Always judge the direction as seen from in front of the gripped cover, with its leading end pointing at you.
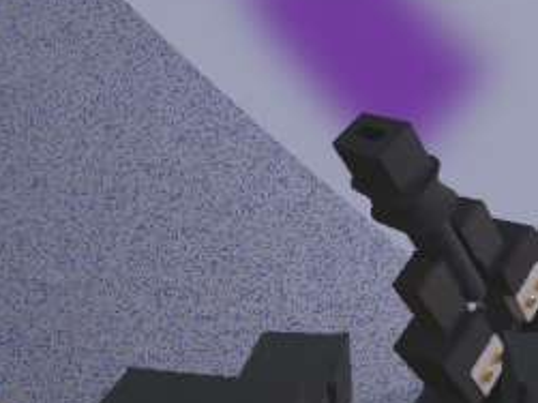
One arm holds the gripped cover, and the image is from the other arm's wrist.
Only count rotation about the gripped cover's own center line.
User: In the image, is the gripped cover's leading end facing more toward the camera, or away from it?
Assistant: Toward
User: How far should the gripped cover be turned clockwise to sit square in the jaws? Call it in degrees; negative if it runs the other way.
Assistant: -6
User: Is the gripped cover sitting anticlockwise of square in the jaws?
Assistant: No
